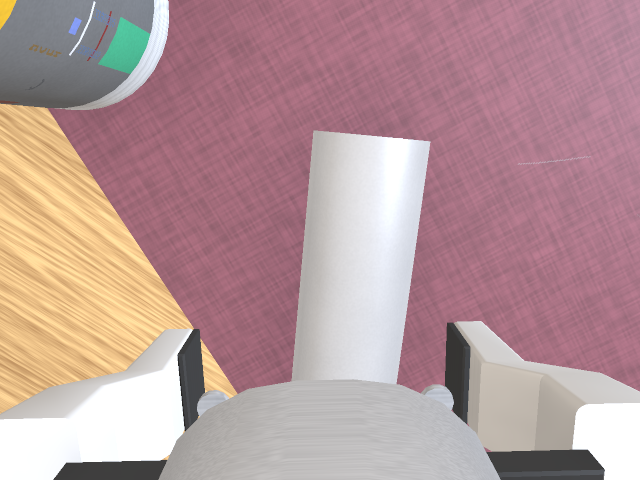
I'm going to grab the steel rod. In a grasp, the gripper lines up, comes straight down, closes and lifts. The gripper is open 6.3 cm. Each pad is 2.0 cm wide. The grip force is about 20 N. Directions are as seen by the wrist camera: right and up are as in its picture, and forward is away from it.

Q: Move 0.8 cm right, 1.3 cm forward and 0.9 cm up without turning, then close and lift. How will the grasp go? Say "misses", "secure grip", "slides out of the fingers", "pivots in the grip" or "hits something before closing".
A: misses
